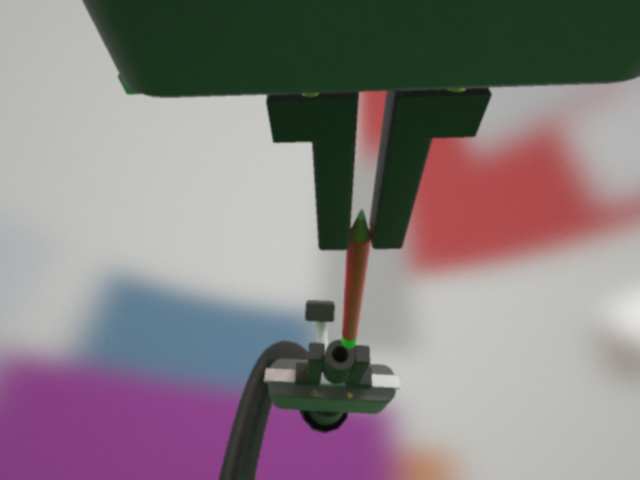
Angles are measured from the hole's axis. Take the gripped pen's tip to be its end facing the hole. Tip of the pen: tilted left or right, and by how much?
Right by 4°
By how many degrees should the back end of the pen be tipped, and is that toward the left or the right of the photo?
4°, toward the right.
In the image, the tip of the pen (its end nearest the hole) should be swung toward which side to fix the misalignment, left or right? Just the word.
left
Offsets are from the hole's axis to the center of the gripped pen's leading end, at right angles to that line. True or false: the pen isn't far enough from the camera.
False
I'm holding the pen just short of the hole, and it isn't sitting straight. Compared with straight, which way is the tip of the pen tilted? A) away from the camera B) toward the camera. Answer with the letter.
A
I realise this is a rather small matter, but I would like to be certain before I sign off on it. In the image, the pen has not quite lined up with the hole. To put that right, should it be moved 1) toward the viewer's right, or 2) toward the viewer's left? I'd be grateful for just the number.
2
